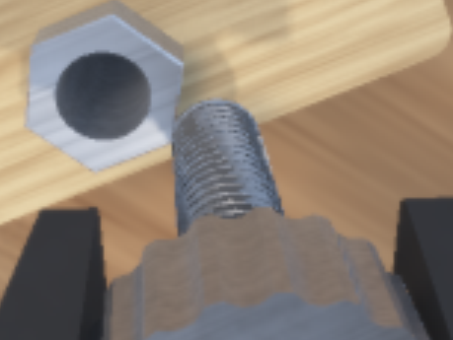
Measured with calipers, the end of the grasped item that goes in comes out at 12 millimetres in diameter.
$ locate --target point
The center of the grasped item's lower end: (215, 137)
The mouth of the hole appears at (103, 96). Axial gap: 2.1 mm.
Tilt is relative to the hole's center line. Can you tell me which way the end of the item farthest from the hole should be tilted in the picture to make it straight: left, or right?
Left
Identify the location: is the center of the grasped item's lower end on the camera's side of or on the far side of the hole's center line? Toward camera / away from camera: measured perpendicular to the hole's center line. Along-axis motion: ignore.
Far side
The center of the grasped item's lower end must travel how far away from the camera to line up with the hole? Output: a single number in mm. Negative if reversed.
-4
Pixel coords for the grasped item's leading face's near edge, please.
(218, 97)
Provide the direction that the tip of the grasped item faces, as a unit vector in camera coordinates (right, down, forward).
[-0.08, -0.29, 0.95]
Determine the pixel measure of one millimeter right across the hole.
7.6
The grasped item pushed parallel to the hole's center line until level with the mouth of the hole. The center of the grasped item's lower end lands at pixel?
(215, 130)
